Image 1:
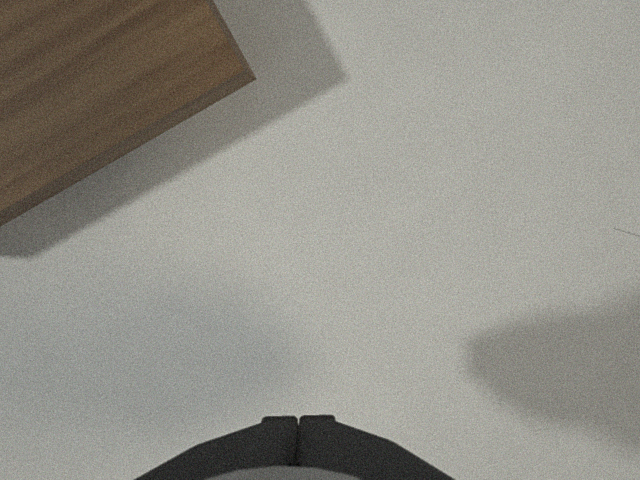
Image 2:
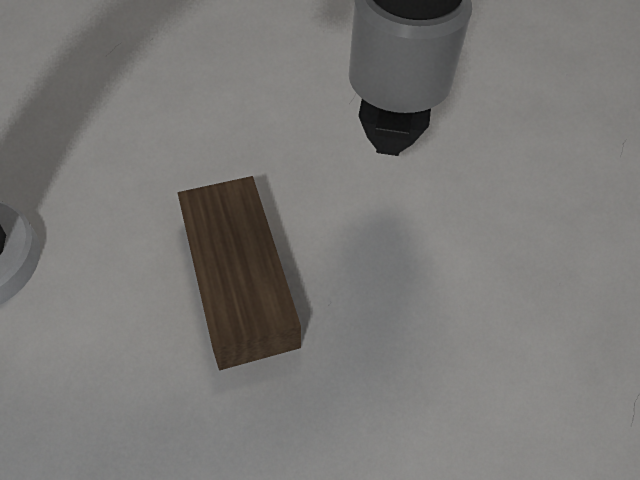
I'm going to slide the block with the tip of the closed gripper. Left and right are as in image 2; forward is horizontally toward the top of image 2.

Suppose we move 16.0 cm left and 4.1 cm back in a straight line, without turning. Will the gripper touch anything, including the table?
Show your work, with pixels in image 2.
Path of the gripper's tip: (388, 145) to (148, 186)
Height above the table: 7.3 cm to 7.3 cm
Nothing is in the way.
Answer: No
